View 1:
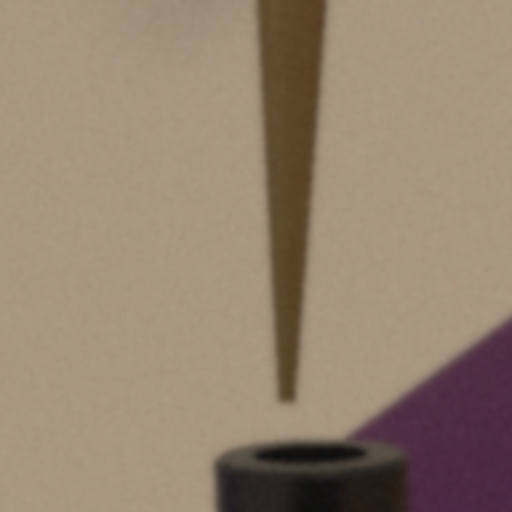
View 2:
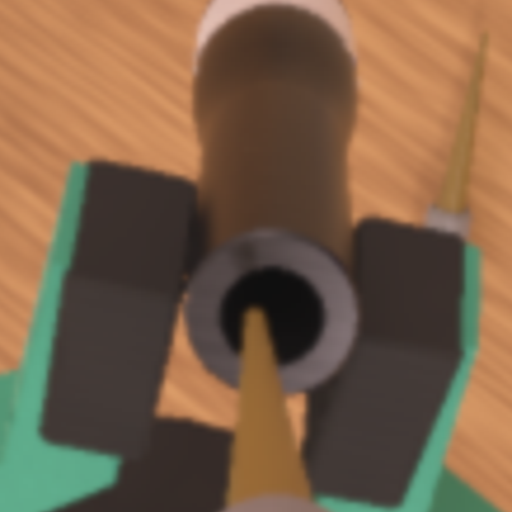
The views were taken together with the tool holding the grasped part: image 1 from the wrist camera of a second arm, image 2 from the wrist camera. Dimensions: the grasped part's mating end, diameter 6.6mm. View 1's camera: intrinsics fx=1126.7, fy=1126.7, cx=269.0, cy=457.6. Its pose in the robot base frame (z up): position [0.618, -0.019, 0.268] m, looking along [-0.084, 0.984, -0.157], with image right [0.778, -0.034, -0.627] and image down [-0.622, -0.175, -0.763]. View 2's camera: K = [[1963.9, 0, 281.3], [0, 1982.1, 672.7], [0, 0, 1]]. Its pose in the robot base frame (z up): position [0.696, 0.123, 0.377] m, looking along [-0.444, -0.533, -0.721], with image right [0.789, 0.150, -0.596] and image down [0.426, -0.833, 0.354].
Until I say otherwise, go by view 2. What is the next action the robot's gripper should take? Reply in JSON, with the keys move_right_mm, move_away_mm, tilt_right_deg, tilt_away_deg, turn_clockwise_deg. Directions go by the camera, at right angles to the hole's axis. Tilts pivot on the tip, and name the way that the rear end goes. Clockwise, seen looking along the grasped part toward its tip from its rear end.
{"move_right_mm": 1.4, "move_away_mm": 1.5, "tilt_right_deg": -2, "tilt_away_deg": 1, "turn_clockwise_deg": 0}

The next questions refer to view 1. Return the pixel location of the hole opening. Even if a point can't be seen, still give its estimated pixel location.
(310, 453)

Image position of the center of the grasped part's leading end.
(286, 401)

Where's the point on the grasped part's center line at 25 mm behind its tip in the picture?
(291, 47)

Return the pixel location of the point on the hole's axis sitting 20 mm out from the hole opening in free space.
(303, 173)

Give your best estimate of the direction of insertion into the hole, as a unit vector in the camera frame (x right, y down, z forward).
[0.03, 0.98, 0.18]

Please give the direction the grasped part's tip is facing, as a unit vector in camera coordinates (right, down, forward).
[-0.01, 0.99, 0.16]

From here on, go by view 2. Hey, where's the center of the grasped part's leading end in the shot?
(254, 318)

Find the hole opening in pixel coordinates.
(272, 317)

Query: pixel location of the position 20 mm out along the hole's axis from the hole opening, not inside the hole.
(270, 426)

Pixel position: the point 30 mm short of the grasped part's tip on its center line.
(269, 493)

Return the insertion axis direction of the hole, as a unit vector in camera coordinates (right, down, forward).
[0.00, -0.54, 0.84]

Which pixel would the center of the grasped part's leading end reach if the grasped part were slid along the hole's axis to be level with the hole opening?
(255, 299)

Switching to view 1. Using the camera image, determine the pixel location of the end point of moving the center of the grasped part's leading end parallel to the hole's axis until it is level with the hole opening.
(288, 451)

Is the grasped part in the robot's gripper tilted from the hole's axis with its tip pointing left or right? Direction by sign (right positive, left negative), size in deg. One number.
-2

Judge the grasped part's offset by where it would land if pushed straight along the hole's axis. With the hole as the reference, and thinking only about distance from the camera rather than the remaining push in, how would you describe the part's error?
Further from the camera than the target

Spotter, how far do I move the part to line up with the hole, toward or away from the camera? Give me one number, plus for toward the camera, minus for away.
+1 mm
